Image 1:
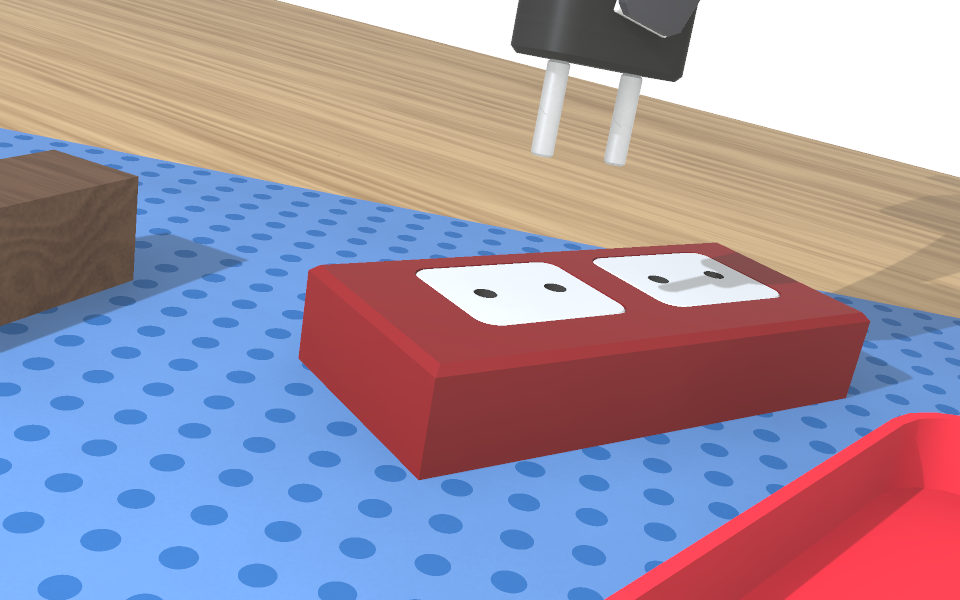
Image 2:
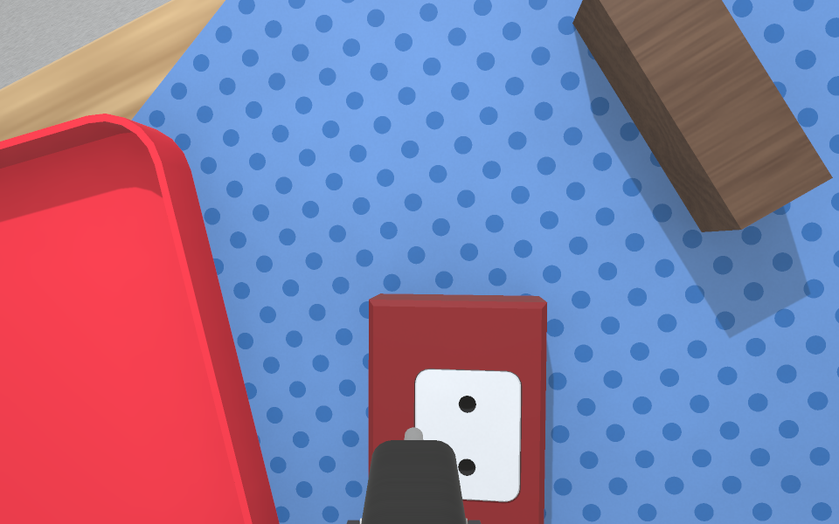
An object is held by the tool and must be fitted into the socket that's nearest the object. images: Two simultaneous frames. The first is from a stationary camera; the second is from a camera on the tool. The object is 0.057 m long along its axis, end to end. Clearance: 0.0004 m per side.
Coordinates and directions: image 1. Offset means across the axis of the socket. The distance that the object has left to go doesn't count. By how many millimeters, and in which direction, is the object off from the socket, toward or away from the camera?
11 mm toward the camera
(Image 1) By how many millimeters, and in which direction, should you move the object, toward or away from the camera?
11 mm away from the camera
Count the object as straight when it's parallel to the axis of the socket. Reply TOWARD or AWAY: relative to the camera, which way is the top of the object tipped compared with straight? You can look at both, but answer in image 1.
AWAY
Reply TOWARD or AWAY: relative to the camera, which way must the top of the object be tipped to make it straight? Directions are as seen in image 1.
TOWARD
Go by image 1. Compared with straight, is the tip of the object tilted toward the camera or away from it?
The tip is tilted 8° toward the camera.
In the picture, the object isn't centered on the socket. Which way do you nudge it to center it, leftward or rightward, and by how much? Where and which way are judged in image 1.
Leftward, 7 mm
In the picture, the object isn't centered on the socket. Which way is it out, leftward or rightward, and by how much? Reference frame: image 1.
Rightward, 7 mm
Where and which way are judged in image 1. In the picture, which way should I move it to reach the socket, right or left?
left
